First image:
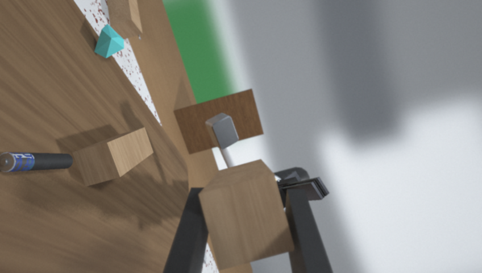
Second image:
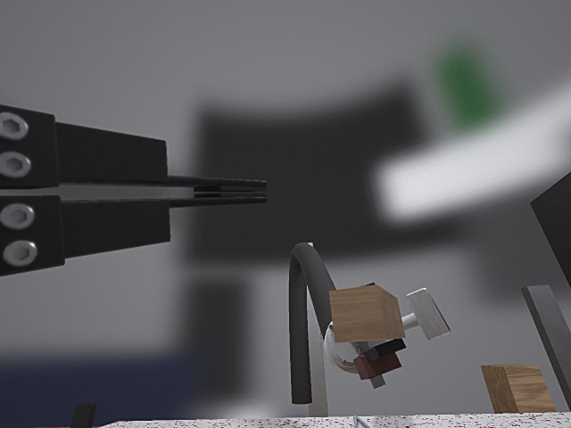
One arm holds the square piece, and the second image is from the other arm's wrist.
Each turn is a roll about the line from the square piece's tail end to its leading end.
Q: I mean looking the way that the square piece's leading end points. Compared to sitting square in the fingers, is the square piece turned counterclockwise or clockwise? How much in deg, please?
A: 16° counterclockwise
